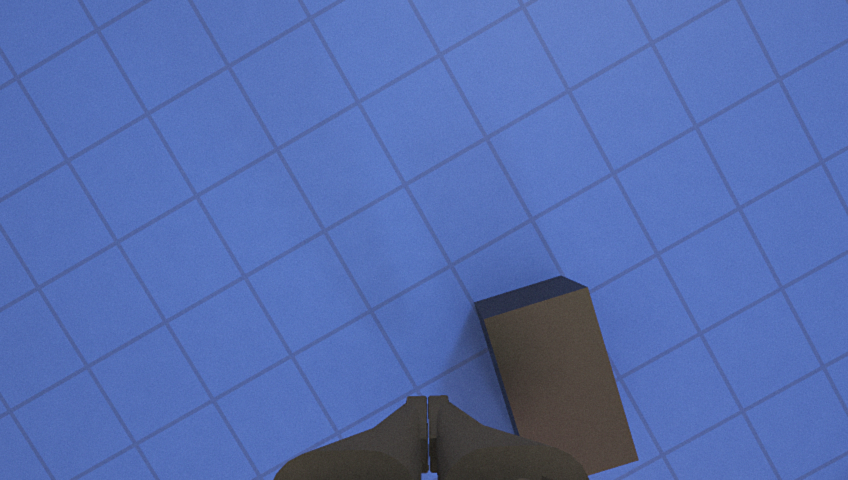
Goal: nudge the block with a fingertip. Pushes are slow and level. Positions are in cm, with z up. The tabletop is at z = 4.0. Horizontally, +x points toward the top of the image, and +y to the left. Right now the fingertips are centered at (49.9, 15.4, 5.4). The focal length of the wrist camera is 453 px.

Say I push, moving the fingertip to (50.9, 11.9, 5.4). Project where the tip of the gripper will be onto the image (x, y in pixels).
(534, 381)

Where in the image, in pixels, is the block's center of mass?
(549, 375)

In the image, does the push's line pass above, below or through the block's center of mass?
Through it

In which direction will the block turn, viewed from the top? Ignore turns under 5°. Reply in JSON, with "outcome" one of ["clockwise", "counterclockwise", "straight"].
{"outcome": "straight"}

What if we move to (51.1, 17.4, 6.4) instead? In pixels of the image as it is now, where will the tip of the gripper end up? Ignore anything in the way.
(359, 387)
